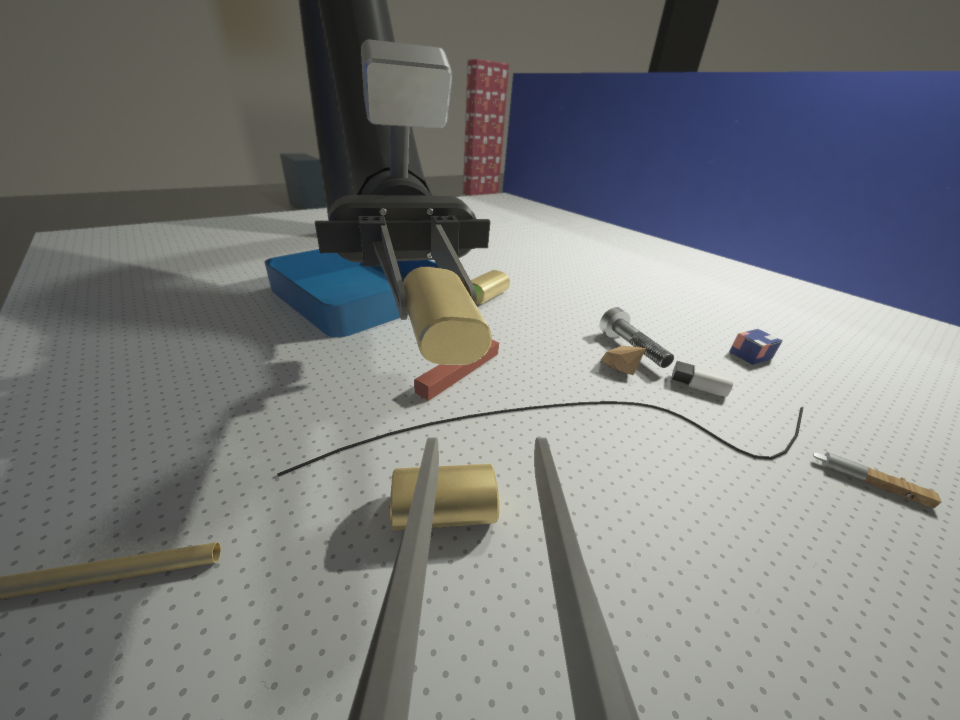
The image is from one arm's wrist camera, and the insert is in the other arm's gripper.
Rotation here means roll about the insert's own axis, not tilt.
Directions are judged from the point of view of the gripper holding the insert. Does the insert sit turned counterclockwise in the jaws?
Yes

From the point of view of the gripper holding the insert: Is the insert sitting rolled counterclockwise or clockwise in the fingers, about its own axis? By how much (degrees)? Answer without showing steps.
Counterclockwise, 10°

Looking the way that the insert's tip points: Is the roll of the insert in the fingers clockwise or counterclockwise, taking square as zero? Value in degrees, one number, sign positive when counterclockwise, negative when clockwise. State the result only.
10

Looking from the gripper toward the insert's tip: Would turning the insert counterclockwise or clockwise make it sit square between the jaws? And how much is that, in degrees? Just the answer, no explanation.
Clockwise, 10°
